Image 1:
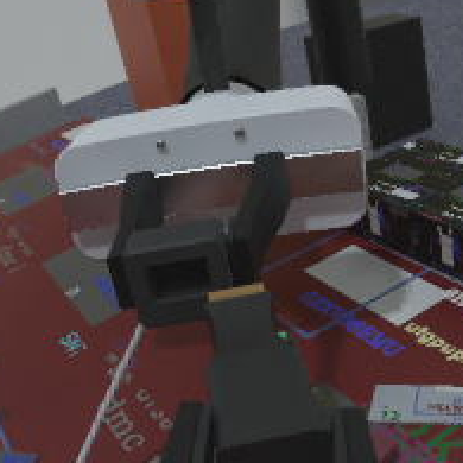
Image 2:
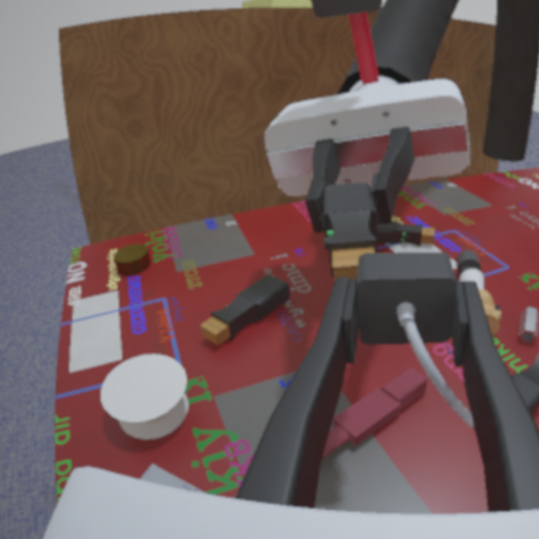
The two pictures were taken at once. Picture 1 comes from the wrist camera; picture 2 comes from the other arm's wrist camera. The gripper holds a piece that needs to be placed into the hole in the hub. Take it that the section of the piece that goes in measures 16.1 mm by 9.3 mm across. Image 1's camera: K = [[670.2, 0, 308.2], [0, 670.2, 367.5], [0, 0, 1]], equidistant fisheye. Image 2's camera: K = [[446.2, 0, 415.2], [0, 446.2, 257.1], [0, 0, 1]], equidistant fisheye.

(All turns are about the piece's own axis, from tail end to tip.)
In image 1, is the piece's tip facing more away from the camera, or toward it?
away

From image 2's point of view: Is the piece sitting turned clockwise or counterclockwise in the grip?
clockwise
